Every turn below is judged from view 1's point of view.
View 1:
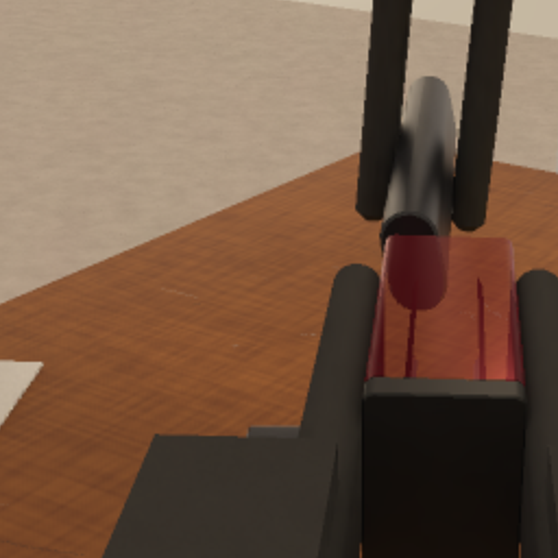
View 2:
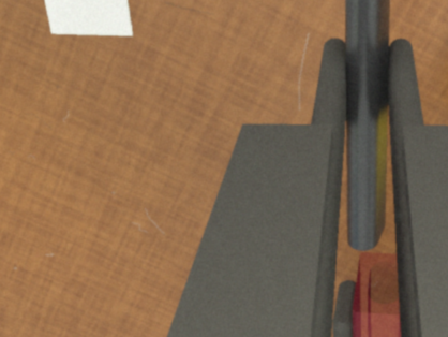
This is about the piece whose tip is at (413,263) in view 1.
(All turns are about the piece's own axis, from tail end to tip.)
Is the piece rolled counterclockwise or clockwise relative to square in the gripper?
counterclockwise

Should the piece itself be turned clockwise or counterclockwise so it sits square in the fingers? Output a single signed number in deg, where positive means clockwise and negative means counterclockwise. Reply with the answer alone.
16
